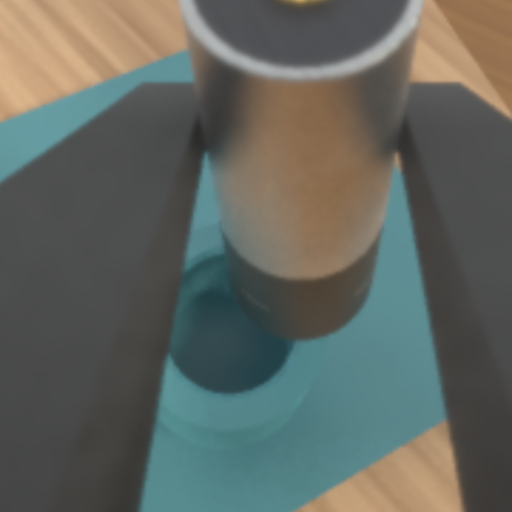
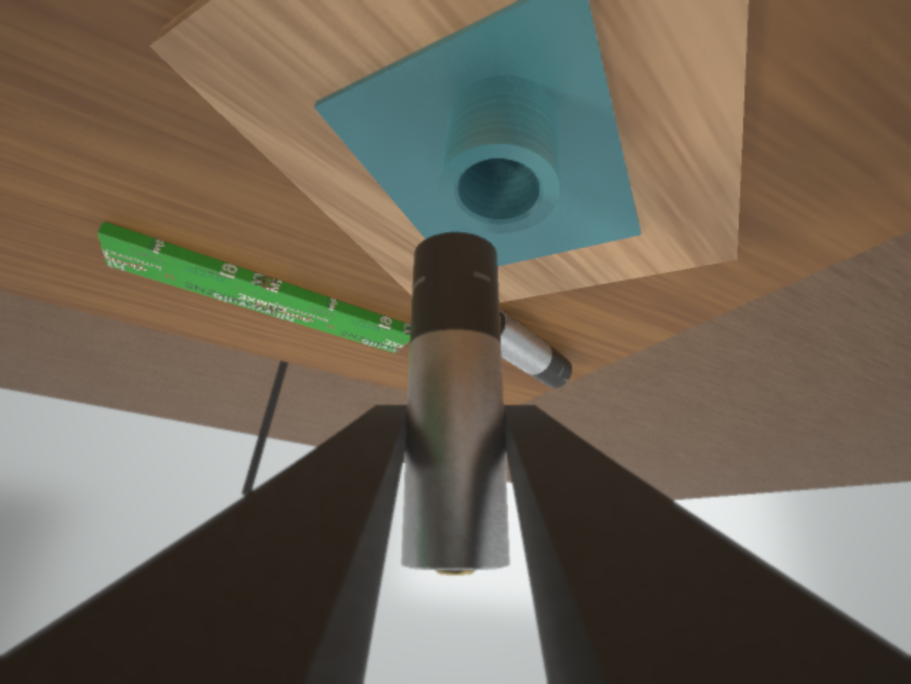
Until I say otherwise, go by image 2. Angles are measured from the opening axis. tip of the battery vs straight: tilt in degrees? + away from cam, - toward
-4°
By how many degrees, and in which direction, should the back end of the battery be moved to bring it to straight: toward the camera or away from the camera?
4°, toward the camera
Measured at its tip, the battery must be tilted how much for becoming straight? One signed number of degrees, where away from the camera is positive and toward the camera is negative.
+4°
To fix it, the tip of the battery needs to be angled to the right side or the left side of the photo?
It needs to be angled to the right side.
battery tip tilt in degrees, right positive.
-6
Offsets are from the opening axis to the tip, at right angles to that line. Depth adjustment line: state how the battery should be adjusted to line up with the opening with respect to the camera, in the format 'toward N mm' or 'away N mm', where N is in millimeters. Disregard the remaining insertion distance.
toward 4 mm
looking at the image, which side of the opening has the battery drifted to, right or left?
left
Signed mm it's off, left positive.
9 mm
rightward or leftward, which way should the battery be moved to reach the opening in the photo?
rightward
